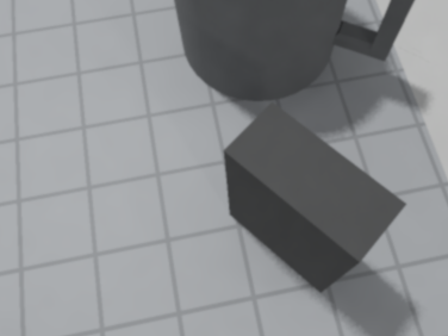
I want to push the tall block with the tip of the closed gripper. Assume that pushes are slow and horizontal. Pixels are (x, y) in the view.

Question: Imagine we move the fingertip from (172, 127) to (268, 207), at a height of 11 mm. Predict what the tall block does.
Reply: It slides along with almost no turn.
